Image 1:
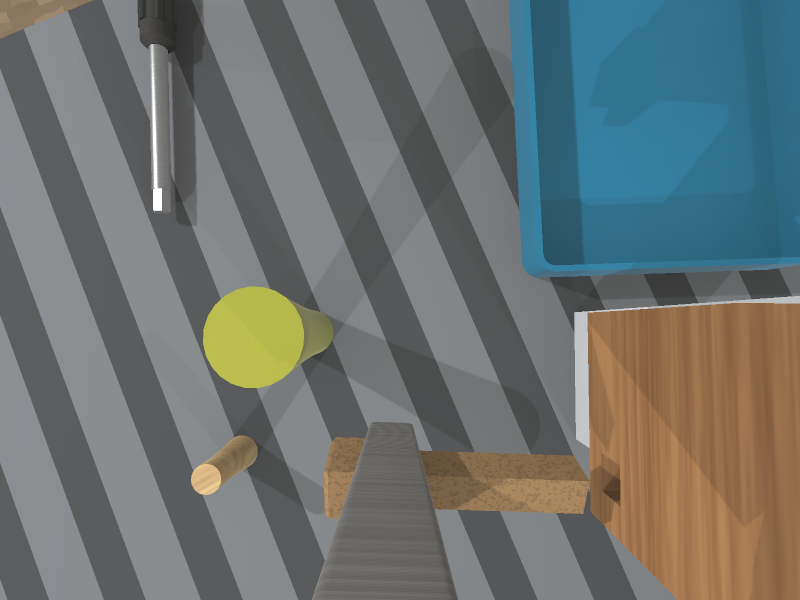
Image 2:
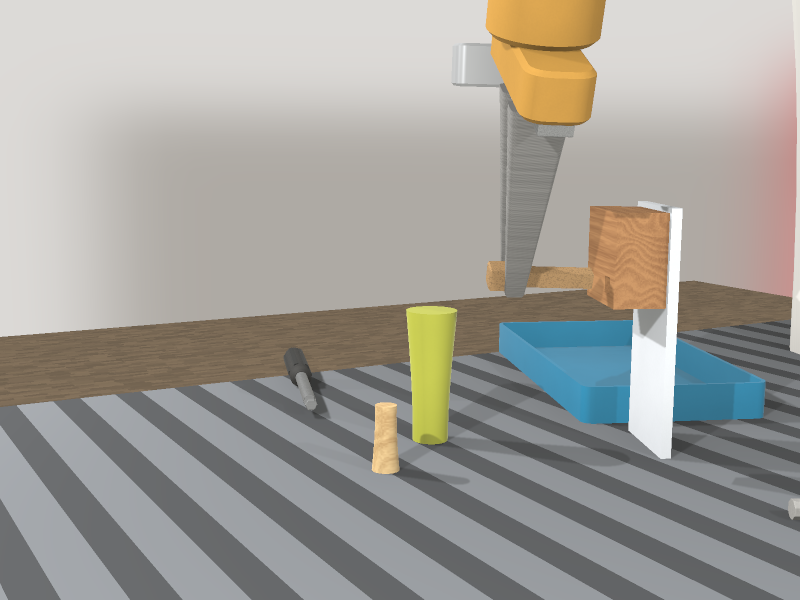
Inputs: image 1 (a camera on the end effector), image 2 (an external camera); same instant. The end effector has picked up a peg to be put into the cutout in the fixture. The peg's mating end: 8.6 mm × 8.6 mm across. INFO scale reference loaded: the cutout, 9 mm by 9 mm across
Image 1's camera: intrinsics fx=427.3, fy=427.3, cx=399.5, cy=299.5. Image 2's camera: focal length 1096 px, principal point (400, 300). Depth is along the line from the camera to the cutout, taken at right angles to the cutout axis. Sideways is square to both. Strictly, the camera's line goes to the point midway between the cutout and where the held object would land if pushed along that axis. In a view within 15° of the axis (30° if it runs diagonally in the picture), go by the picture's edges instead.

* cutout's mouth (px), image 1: (610, 478)
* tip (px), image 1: (578, 483)
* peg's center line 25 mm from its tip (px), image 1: (468, 480)
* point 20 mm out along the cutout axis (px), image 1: (525, 477)
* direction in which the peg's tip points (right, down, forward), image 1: [1.00, 0.04, 0.01]
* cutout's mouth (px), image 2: (607, 284)
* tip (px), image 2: (591, 278)
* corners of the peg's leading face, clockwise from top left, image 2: (590, 267), (594, 274), (591, 288), (588, 281)
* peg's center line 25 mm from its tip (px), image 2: (545, 277)
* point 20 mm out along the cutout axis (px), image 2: (571, 285)
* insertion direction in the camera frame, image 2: [0.99, -0.01, 0.10]
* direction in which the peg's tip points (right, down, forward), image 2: [1.00, 0.02, 0.08]
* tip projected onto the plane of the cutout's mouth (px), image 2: (607, 278)
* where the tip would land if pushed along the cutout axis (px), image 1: (618, 484)
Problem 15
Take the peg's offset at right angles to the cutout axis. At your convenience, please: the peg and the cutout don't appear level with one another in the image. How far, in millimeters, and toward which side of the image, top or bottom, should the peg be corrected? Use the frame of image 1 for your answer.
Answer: Toward the top, 1.2 mm
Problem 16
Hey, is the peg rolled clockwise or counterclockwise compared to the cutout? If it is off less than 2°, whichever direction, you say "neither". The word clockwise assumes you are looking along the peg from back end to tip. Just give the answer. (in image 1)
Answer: clockwise
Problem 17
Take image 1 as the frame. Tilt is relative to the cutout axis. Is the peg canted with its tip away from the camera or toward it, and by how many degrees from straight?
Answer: Tip away from the camera, 2°
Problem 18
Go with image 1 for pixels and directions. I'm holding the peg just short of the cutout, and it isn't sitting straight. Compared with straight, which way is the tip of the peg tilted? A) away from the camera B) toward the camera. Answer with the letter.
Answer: A
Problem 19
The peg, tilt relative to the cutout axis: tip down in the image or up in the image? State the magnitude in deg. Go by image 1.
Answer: 1° down
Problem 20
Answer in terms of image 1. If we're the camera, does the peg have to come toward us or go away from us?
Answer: away from us
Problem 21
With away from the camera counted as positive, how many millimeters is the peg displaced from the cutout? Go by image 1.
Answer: -3.5 mm
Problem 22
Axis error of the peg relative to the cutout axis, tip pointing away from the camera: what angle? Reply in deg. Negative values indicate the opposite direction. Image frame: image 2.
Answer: -1
